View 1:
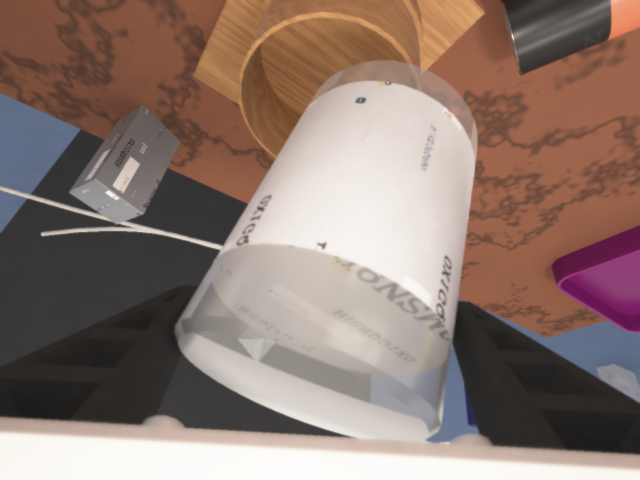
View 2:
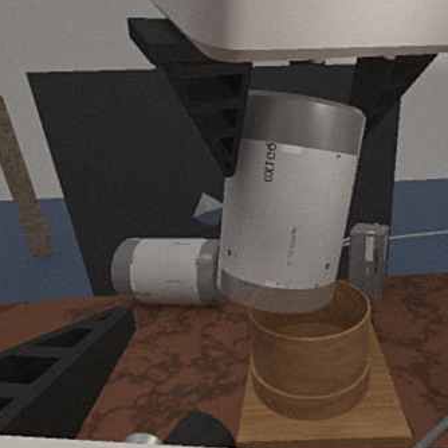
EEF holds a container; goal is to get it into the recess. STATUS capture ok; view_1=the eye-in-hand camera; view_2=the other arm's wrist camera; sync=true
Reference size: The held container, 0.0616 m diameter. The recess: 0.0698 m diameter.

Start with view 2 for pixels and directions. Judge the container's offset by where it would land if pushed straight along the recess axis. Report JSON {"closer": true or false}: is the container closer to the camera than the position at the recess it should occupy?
{"closer": true}

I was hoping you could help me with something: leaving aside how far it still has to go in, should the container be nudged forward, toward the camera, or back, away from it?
back

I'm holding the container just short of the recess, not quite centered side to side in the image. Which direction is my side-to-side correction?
Rightward.

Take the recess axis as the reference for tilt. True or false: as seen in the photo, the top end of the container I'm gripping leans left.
False

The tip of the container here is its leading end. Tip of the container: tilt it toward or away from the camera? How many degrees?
Away, 6°

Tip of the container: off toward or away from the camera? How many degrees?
Toward, 6°
